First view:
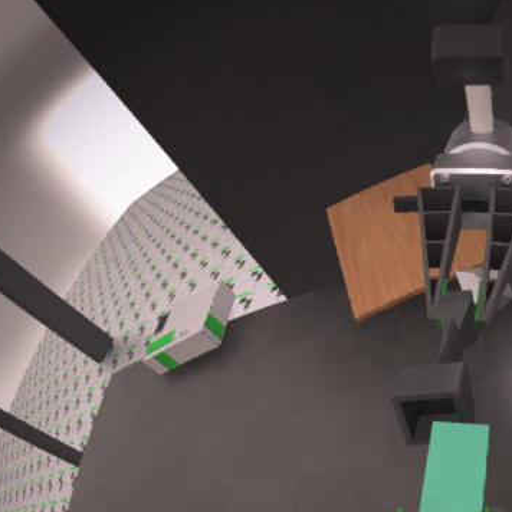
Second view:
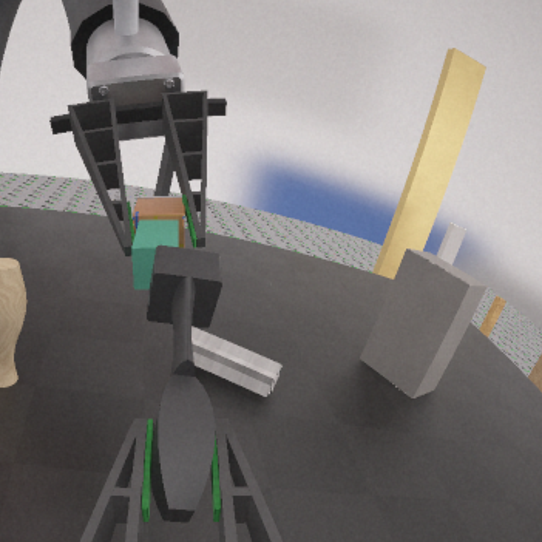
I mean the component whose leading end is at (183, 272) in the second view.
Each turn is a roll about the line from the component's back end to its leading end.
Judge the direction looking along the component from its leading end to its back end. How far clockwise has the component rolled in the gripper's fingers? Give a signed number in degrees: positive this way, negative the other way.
-9.8
